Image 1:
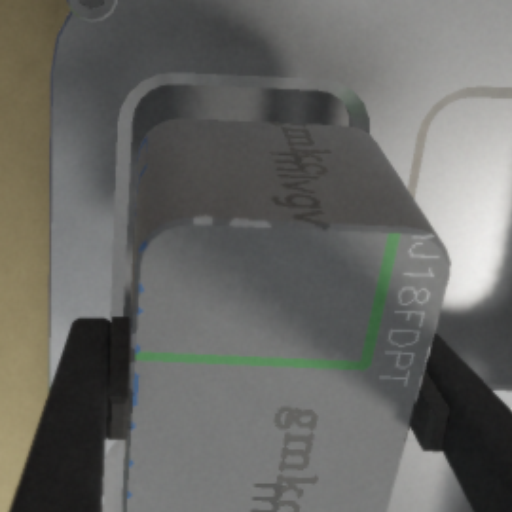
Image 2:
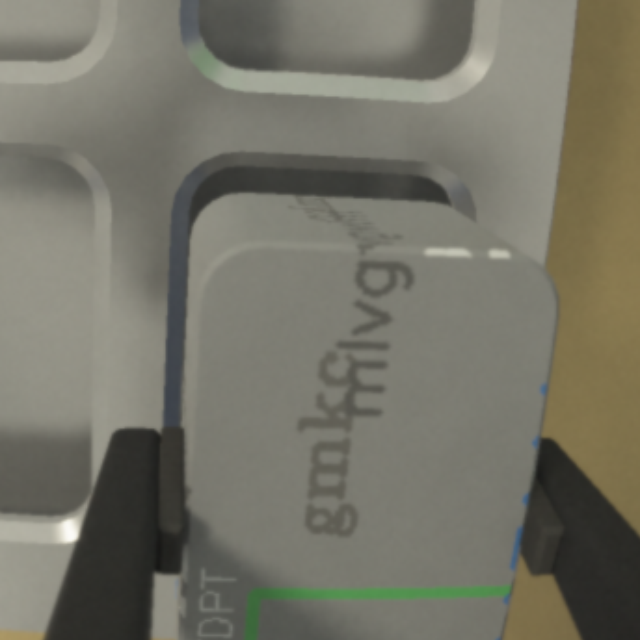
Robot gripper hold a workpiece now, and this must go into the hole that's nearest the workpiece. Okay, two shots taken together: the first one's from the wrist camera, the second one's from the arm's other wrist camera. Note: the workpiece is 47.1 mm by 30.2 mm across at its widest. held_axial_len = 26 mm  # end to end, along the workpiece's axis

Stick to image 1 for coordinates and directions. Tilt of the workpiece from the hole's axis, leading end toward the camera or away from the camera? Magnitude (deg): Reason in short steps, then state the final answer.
If it were straight, the workpiece would be seen about 29° from end-on
It's seen about 34° from end-on
Its back end leans 34 - 29 = 5° away from the camera, so its leading end points toward the camera
Final answer: toward, 5°

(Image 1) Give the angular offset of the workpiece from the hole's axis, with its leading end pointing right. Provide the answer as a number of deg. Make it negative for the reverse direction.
+2

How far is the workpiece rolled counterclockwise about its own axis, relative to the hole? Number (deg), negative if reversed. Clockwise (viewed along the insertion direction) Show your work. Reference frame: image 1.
Across its leading end, its midline runs from (134, 278) to (351, 288)
Matched to the hole, that would run from (134, 278) to (351, 288)
So it's rolled about 0°
Final answer: 0
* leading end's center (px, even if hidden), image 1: (243, 283)
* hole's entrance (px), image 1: (231, 249)
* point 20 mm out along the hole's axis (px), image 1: (250, 319)
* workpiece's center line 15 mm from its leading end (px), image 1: (257, 354)
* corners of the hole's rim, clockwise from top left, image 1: (134, 85), (361, 95), (316, 390), (120, 382)
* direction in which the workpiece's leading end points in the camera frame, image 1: [0.01, -0.45, 0.89]
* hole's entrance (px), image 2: (313, 371)
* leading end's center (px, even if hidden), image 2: (321, 411)
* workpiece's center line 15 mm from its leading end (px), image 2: (343, 467)
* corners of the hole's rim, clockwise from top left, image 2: (191, 167), (465, 181), (412, 541), (174, 537)
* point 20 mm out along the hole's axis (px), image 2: (336, 453)
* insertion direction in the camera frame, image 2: [0.00, -0.31, 0.95]
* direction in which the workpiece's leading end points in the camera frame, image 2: [-0.01, -0.22, 0.98]
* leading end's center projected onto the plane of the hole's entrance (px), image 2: (310, 371)
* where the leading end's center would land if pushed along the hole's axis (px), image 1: (234, 249)
